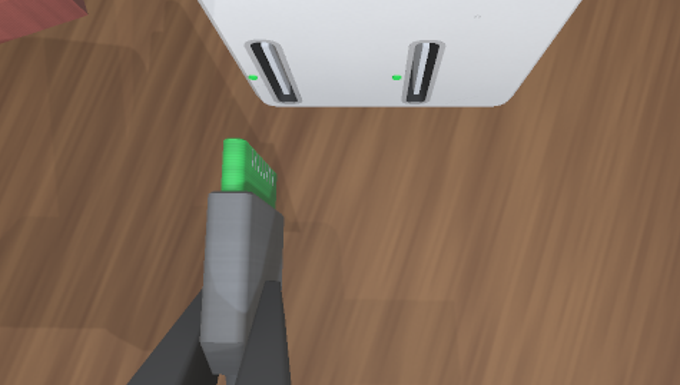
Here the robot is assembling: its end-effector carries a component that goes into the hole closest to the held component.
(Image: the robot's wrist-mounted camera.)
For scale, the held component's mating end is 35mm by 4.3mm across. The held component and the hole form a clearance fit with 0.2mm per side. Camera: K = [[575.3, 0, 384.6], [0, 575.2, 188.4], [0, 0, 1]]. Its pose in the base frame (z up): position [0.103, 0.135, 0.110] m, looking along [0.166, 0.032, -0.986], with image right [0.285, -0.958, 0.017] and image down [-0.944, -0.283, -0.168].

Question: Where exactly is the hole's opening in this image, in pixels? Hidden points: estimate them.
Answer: (277, 76)

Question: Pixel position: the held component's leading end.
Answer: (253, 158)

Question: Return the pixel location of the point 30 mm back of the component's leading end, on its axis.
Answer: (247, 303)

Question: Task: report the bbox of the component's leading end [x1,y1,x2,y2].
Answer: [224, 138, 276, 174]

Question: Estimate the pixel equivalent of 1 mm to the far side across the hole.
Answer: 1.6

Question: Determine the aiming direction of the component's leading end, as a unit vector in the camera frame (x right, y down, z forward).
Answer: [0.00, -0.99, 0.17]

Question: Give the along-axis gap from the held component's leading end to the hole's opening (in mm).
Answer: 18 mm

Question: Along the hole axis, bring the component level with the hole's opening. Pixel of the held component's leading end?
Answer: (256, 79)

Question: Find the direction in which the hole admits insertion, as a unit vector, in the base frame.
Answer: [0.96, 0.29, 0.00]

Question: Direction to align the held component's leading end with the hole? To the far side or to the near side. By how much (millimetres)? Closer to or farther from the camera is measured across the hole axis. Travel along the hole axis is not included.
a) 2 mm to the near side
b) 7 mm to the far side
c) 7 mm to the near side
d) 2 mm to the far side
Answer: a

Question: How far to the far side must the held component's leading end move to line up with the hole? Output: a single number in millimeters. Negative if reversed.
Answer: -2

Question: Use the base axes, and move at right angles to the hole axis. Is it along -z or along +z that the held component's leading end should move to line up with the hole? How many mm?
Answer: +z, 1 mm

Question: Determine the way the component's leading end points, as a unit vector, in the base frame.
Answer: [0.96, 0.28, 0.00]
